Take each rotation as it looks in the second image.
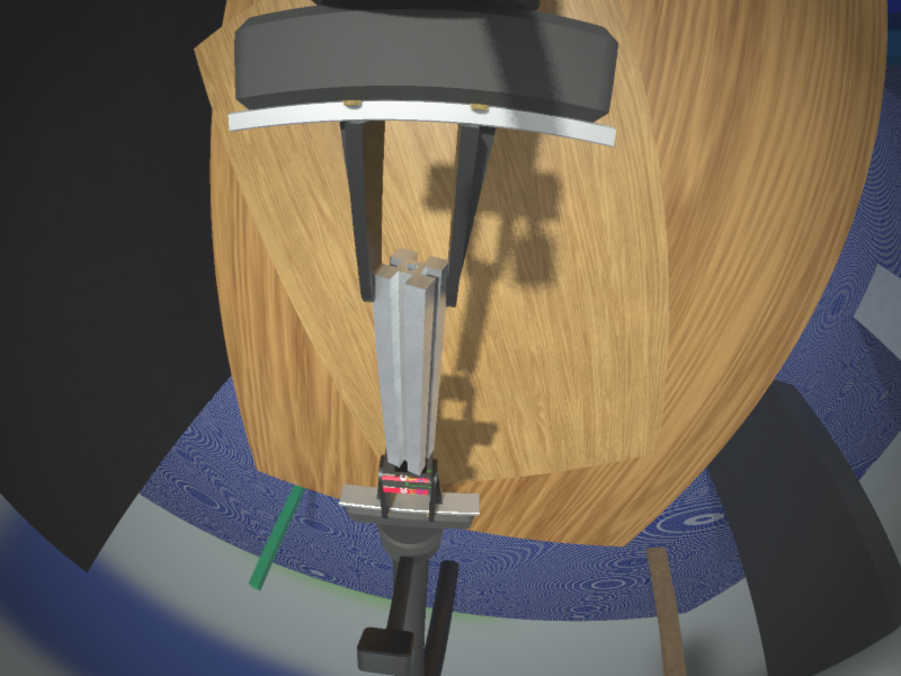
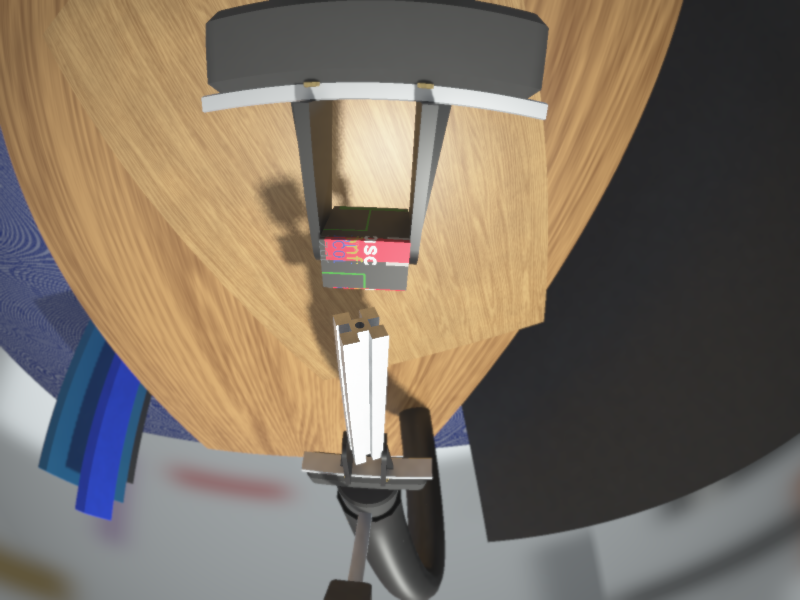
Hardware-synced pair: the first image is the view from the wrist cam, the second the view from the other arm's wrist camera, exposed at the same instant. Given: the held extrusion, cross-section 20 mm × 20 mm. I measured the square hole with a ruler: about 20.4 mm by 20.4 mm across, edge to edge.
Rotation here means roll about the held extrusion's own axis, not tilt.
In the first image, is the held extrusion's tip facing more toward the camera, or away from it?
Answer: away
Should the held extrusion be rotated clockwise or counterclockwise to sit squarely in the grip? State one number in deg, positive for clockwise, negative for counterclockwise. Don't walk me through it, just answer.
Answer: +21.7
